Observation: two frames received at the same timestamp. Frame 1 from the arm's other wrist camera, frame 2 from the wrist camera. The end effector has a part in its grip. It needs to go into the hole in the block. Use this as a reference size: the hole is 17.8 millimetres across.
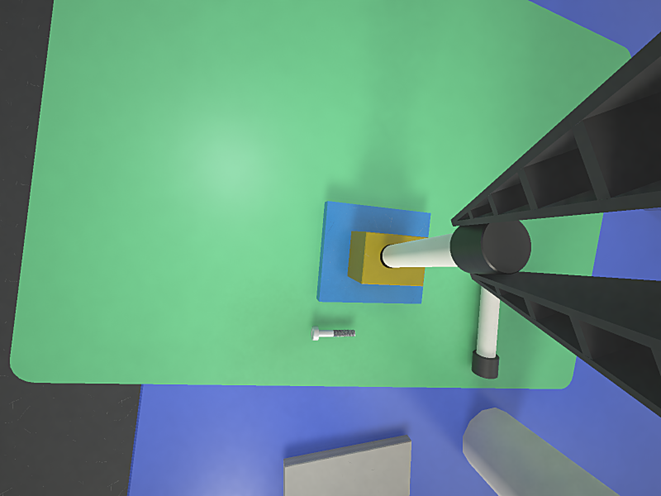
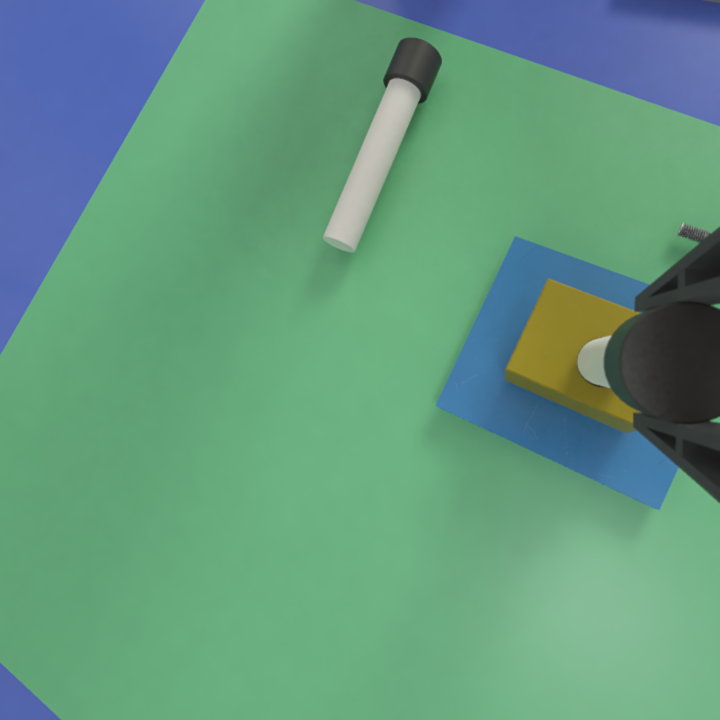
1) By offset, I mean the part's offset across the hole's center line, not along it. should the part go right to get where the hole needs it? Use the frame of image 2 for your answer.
yes
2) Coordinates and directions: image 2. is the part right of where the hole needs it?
no
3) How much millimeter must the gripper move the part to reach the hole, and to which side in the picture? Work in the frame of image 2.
0.8 mm to the right
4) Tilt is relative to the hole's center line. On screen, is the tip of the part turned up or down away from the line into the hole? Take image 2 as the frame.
up
